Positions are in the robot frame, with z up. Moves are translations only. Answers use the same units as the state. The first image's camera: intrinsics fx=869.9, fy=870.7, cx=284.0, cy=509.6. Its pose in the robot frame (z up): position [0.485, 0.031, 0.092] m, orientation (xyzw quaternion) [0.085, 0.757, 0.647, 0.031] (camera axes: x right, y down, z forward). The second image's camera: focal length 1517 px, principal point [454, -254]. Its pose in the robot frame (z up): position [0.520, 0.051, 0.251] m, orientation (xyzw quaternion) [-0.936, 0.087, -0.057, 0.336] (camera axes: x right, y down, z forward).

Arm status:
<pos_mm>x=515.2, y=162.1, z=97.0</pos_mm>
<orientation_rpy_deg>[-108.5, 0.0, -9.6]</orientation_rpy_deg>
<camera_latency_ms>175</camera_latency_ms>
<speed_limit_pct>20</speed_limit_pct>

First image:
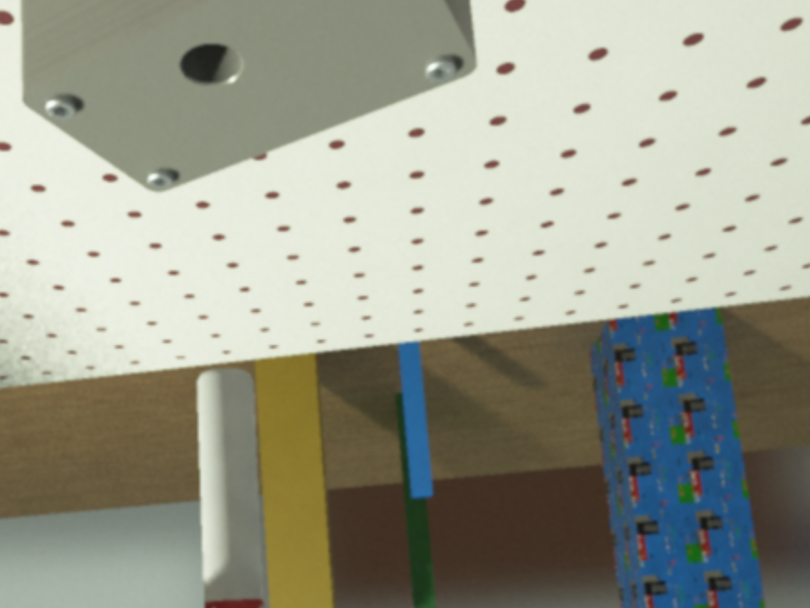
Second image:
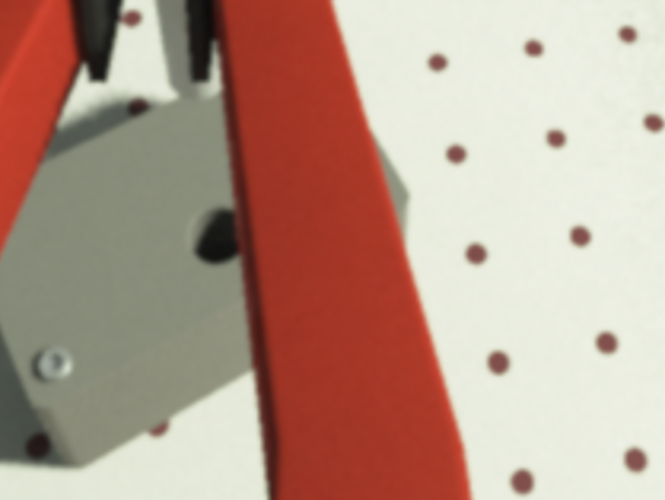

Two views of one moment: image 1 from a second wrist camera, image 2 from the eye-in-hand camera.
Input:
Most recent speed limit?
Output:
20%

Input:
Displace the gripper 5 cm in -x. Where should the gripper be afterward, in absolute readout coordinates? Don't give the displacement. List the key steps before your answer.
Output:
Now at x=515.2, y=162.1, z=97.0
Move by x=-50.0, y=0.0, z=0.0
x: 515.2 - 50.0 = 465.2
y: 162.1 + 0.0 = 162.1
z: 97.0 + 0.0 = 97.0
Final answer: x=465.2, y=162.1, z=97.0
